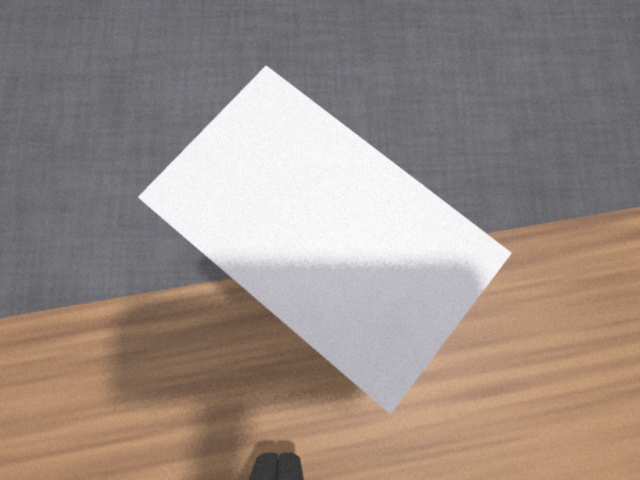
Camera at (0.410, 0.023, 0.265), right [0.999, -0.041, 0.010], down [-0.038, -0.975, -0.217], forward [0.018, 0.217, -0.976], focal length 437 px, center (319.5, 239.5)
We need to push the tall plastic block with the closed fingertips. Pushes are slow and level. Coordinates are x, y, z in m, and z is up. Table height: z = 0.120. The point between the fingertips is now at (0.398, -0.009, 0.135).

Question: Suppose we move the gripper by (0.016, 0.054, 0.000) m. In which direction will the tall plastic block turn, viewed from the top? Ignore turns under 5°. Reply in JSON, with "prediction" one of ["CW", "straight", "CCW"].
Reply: {"prediction": "CCW"}
